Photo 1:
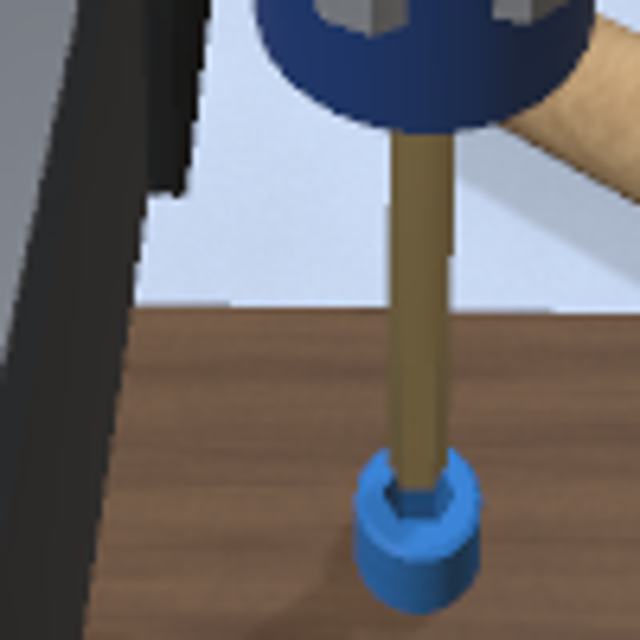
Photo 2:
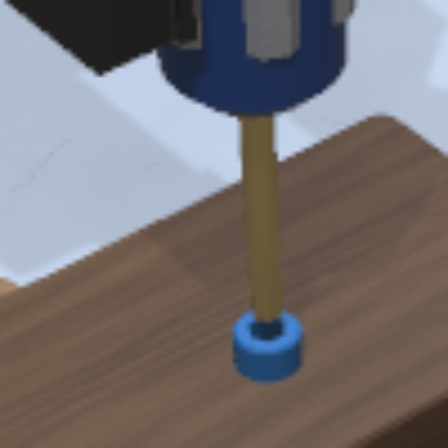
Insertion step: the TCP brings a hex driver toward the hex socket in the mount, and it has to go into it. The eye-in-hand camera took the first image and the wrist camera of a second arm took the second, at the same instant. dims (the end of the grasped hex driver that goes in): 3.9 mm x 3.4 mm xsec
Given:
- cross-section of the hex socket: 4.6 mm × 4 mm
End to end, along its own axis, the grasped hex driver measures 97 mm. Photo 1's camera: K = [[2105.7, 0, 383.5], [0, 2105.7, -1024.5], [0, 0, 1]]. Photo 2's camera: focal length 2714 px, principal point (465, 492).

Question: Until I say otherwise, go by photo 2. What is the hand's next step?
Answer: It's lined up and straight, so slide it straight in.
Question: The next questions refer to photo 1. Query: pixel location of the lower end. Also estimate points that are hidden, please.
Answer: (417, 465)
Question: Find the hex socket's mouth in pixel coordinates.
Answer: (419, 493)
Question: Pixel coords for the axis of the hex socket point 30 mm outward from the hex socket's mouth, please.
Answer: (424, 104)
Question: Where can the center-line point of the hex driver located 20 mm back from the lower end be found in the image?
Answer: (421, 209)
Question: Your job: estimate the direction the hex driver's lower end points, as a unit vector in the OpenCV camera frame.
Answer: [-0.01, 0.96, 0.28]
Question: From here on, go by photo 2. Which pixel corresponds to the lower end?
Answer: (267, 313)
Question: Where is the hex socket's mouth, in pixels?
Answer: (267, 328)
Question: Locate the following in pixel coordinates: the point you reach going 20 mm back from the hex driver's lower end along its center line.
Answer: (259, 172)
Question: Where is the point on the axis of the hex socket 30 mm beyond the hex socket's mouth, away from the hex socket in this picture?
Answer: (256, 114)
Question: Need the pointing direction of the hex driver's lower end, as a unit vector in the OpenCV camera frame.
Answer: [-0.01, 0.71, 0.70]
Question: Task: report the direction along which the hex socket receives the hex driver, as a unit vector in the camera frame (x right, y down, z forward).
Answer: [-0.01, 0.71, 0.70]
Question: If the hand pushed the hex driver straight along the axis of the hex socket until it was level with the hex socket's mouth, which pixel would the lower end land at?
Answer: (267, 328)
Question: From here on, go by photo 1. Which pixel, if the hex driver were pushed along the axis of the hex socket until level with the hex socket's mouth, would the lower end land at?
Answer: (416, 493)
